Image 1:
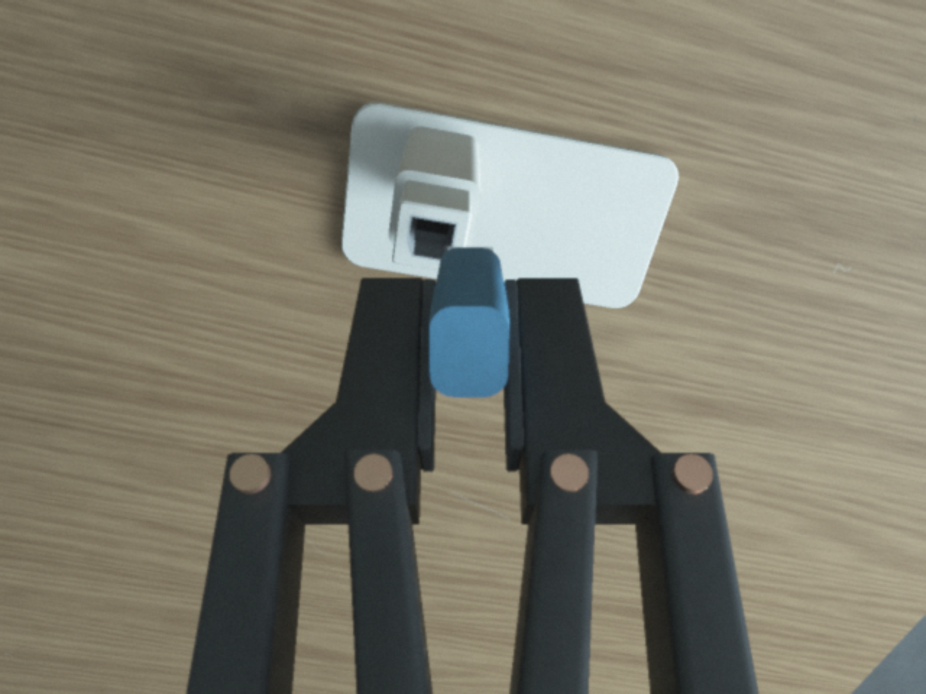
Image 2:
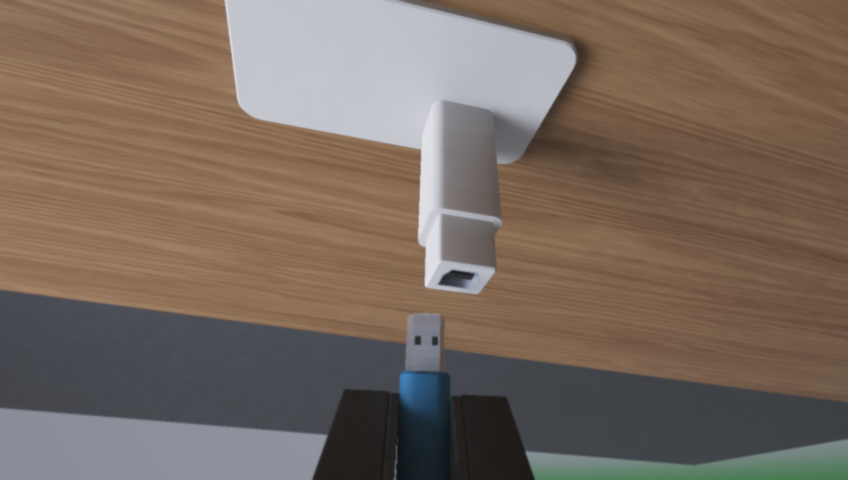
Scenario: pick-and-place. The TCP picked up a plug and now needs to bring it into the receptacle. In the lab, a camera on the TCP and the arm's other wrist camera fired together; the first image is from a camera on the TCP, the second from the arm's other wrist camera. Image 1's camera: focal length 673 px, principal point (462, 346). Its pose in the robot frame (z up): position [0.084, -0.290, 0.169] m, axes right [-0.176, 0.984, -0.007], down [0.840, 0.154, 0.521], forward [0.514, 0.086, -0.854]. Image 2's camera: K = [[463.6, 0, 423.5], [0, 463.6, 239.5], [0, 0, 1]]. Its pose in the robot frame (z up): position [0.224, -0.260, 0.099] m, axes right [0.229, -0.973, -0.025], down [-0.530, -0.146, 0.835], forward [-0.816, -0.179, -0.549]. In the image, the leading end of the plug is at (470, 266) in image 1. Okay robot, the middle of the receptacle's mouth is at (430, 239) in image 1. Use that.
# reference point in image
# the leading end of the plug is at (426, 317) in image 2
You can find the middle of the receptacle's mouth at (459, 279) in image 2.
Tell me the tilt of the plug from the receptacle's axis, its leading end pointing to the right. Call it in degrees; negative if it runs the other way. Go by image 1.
1
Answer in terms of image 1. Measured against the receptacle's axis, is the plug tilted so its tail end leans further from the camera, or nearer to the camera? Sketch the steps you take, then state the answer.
If it were straight, the plug would be seen about 25° from end-on
It's seen about 14° from end-on
Its tail end leans 25 - 14 = 11° nearer to the camera, so its leading end points further from the camera
Final answer: nearer
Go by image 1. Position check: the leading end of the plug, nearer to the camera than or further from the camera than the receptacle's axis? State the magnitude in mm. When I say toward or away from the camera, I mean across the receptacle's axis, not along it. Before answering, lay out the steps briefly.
Image 1: leading end at (470, 266), receptacle at (430, 239)
Image 2: leading end at (426, 317), receptacle at (459, 279)
Let g be the gap along the axis, d the offset away from image 1's camera, and s the offset to the right in image 1
s ≈ 7.7 mm
In image 1 it looks 3.8 mm out along the axis: 0.38 g + 0.92 d - 0.07 s = 3.8
In image 2 it looks 8.1 mm out along the axis: 0.88 g - 0.47 d - 0.09 s = 8.1
Solving: g = 10.2 mm, d = 0.5 mm
Final answer: further, 0.5 mm
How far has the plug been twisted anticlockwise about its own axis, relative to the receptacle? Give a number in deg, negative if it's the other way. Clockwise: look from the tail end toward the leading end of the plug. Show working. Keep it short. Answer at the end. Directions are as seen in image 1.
Across its leading end, its midline runs from (448, 265) to (492, 266)
Matched to the receptacle, that would run from (448, 262) to (492, 270)
So it's rolled about 10° anticlockwise
Final answer: 10
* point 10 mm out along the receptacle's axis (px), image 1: (428, 260)
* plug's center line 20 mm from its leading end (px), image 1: (469, 298)
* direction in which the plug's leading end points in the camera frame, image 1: [0.01, -0.36, 0.93]
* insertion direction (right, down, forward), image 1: [0.01, -0.52, 0.85]
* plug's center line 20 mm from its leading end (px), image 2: (423, 416)
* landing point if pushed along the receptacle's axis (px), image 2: (427, 275)
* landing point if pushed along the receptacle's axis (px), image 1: (470, 243)
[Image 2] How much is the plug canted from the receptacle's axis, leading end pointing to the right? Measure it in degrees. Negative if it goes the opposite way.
1
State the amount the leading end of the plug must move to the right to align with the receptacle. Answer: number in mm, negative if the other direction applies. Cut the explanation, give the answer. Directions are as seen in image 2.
7.5
